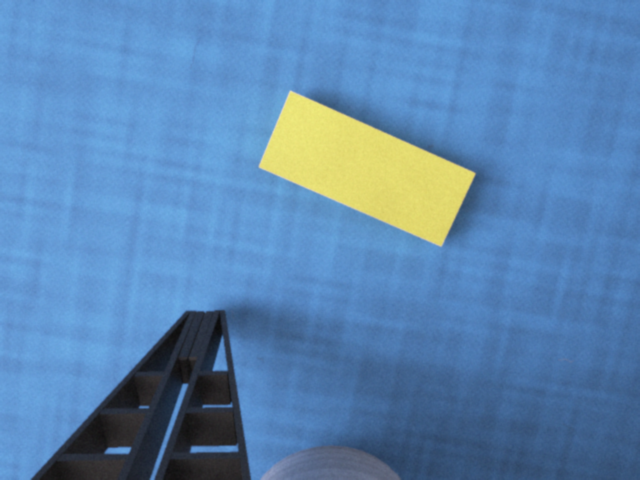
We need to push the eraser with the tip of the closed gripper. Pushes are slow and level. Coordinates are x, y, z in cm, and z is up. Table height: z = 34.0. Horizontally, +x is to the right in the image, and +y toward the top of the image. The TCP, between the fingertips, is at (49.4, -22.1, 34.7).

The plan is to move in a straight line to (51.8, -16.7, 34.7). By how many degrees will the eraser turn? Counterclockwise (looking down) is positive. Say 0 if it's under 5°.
-29

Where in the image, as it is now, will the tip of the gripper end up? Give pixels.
(289, 127)
